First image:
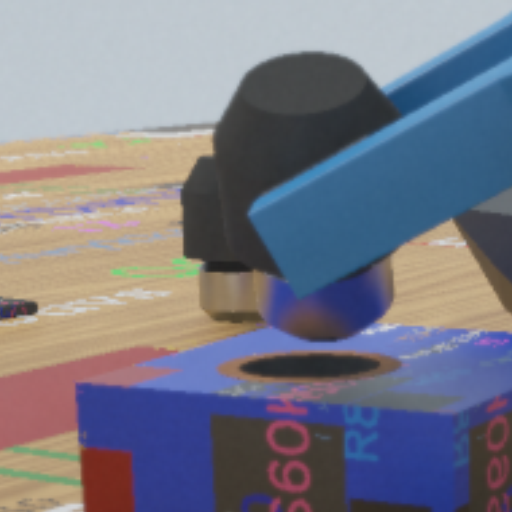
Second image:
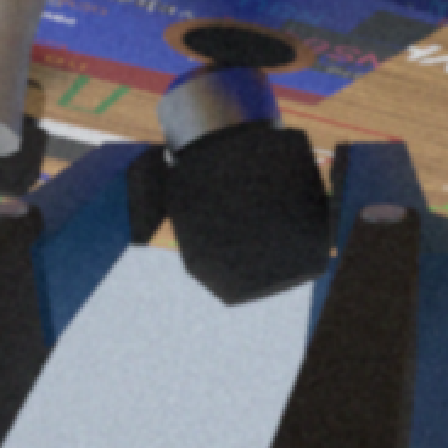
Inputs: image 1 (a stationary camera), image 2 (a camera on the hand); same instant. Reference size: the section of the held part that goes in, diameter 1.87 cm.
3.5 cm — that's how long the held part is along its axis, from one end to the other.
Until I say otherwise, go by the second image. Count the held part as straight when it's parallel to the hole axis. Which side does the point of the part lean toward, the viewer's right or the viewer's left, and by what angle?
The viewer's left, 26°

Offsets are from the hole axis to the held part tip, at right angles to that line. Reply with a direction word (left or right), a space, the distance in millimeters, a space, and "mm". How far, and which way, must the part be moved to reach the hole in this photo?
right 4.3 mm

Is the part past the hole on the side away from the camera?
No

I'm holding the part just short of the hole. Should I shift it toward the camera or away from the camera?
I should shift it away from the camera.
